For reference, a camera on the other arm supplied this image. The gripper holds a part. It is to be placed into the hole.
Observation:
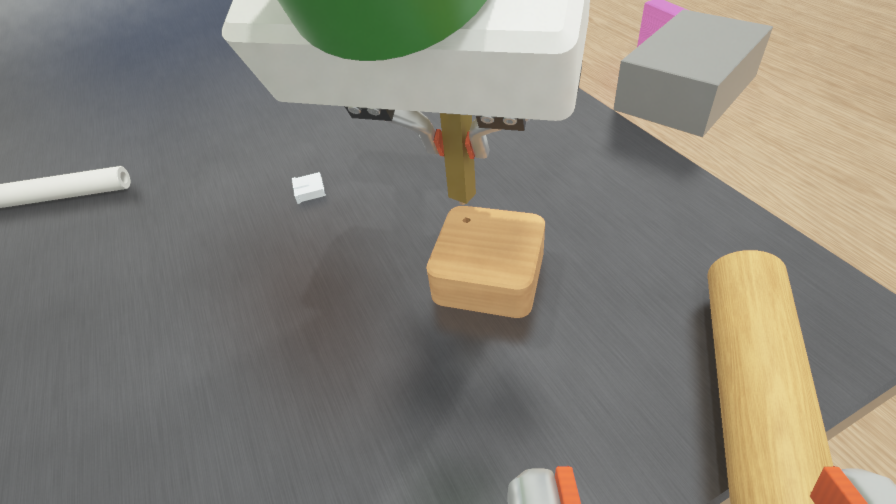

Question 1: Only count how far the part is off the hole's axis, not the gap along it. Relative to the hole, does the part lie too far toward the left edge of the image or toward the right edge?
It lies too far toward the left edge.
